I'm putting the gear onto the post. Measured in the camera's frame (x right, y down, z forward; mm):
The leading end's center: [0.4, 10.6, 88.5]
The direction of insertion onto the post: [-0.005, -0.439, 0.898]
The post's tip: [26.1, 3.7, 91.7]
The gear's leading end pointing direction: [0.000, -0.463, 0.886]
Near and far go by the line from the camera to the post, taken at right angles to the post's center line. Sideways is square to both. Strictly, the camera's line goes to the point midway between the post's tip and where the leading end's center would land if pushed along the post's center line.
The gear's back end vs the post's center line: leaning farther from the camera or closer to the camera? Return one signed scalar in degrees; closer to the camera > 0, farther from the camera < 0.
-1

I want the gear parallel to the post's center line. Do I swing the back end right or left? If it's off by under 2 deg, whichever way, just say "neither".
neither

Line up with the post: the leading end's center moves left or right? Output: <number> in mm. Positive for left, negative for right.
-26.1
